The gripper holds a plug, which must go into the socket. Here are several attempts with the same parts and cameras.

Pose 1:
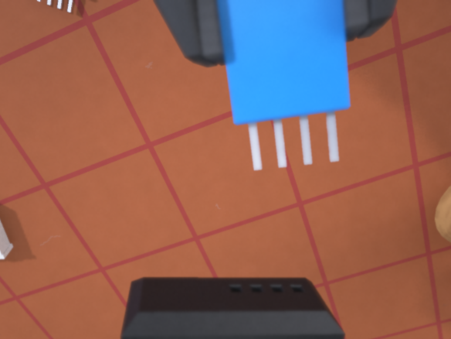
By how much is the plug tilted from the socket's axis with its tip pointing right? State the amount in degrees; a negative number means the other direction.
12.8
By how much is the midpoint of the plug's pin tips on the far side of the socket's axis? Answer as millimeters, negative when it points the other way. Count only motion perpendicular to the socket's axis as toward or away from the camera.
-2.5
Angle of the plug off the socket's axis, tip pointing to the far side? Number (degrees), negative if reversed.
-3.2
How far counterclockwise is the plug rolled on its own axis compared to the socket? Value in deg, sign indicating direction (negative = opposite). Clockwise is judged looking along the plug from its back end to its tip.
-18.0
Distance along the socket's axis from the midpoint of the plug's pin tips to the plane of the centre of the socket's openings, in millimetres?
22.0 mm

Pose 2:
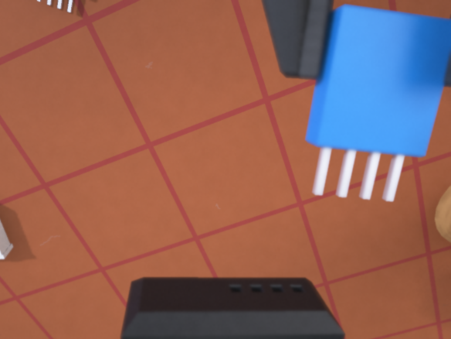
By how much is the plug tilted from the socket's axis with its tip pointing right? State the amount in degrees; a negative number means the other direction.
-2.2
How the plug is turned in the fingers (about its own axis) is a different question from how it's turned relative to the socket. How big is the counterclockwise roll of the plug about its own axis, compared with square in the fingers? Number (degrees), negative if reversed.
24.8
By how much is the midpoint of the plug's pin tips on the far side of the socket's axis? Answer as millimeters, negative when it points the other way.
-0.6
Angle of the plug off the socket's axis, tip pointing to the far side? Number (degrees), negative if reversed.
-3.6
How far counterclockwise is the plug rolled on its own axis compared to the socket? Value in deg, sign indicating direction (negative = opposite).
-0.7
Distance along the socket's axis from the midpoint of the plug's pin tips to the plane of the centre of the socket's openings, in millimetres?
18.0 mm

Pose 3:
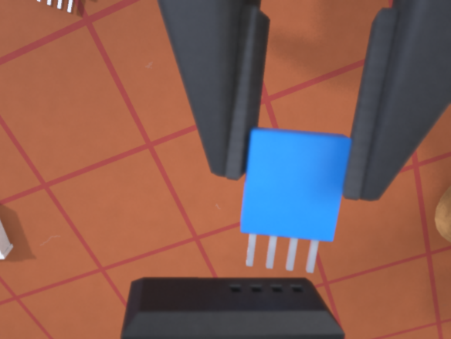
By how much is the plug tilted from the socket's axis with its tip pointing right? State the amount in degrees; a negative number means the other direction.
-1.1
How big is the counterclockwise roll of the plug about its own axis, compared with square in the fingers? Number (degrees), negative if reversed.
14.8
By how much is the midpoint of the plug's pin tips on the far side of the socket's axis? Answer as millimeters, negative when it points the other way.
4.5
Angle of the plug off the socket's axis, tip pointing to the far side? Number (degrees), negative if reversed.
-0.3
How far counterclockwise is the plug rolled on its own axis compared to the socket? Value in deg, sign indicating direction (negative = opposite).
-9.3
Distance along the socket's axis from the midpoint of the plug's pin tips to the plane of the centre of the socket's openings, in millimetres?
1.7 mm

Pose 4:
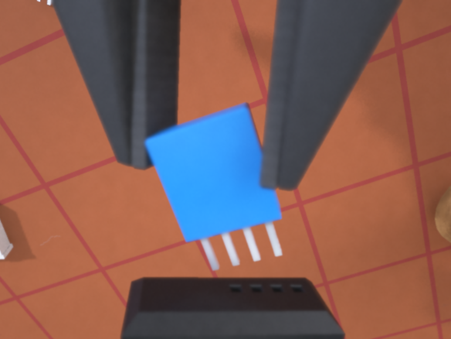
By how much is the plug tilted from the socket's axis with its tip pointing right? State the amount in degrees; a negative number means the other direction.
21.7
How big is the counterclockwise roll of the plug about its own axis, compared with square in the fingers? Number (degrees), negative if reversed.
14.4
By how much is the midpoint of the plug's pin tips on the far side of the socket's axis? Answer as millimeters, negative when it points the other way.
-1.1
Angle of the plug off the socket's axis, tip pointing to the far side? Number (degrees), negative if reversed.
6.4
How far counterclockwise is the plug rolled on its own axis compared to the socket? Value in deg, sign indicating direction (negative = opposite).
-12.8
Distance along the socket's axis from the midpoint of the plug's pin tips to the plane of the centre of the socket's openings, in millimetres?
5.1 mm

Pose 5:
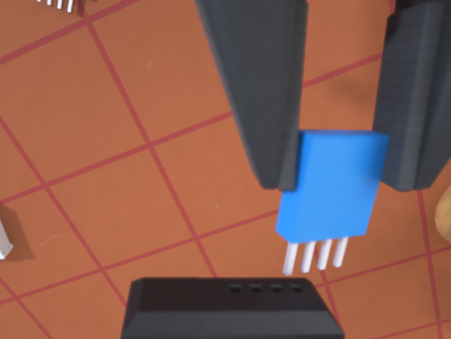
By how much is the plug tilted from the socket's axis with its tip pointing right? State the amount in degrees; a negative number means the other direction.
-3.4
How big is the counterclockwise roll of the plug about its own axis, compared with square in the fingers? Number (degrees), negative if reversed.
21.4
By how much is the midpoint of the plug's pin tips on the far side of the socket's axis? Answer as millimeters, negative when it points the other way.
5.1
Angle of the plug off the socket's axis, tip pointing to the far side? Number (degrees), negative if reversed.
2.1
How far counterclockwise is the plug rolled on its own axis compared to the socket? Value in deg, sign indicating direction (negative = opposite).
17.9
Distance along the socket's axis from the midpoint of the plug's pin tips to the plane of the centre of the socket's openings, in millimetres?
2.4 mm

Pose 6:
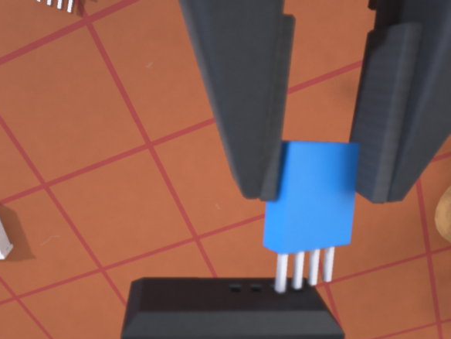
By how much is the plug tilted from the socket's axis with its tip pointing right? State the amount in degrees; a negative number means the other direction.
2.7
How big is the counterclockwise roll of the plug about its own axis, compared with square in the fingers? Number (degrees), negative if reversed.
24.1
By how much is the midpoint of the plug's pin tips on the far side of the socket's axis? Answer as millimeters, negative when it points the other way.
2.2
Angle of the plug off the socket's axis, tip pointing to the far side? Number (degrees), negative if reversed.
-8.6
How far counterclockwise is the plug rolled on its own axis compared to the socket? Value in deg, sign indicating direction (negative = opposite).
24.0
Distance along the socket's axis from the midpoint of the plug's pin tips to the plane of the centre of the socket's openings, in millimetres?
0.6 mm

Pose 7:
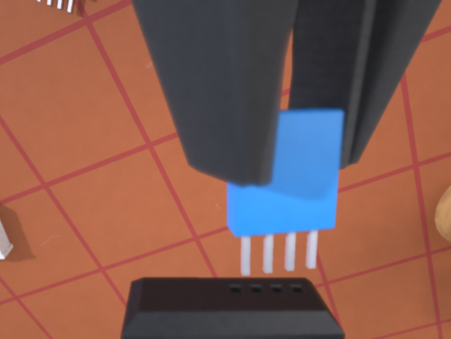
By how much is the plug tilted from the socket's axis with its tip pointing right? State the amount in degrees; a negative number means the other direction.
4.6
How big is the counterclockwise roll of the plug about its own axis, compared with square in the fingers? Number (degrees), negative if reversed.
-28.5
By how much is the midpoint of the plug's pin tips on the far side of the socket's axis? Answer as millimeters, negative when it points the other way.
-3.4
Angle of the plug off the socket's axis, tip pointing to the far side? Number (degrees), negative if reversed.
-2.1
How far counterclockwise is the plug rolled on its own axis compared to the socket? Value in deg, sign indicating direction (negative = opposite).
5.9
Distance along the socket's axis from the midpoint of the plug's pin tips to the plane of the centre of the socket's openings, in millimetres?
5.6 mm

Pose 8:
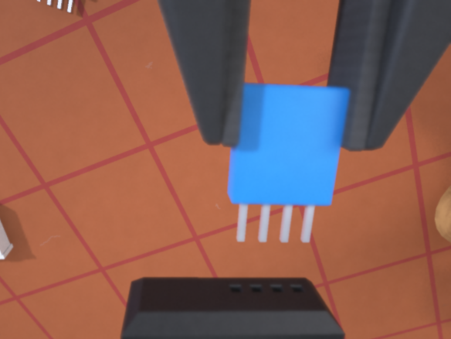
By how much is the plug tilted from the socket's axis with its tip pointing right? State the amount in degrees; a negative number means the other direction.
0.0
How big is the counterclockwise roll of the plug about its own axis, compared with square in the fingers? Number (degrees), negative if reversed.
0.0
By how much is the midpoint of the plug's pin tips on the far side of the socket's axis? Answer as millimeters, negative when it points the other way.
0.0
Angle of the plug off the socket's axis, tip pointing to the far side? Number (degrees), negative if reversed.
0.0
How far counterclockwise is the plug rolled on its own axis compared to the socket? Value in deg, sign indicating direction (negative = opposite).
0.0
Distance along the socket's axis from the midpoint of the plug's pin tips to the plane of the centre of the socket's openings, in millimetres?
8.8 mm
